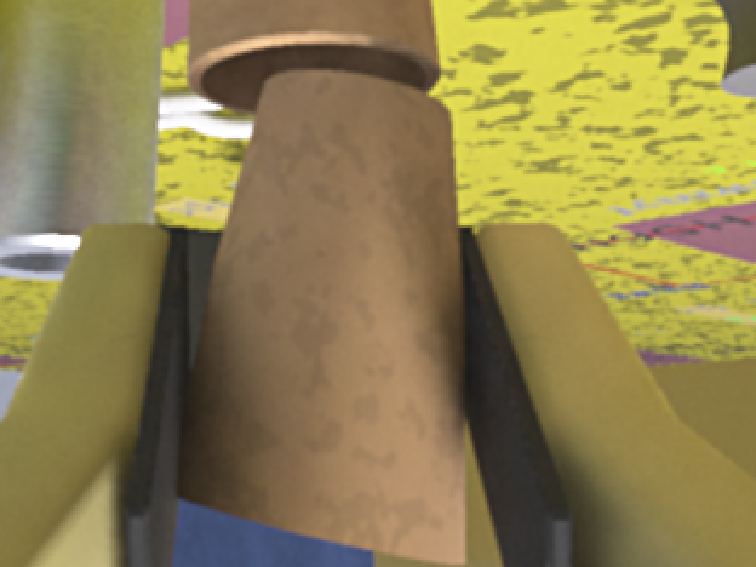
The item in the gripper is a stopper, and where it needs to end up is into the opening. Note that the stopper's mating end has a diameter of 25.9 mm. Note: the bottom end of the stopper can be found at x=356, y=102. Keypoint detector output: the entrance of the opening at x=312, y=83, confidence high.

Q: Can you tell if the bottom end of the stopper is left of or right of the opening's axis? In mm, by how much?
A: 4.9 mm right
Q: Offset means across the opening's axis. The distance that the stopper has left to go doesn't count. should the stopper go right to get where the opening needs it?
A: no
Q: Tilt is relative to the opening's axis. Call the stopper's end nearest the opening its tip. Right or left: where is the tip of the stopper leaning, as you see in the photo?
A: right
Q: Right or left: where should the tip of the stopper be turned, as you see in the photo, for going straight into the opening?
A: left
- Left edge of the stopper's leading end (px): x=264, y=87
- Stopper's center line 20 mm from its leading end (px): x=335, y=302
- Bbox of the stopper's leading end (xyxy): [264, 70, 451, 131]
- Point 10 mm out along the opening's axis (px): x=316, y=176
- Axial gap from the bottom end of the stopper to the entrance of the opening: 2.1 mm
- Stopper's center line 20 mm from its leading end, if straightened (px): x=370, y=305
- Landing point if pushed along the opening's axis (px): x=355, y=84
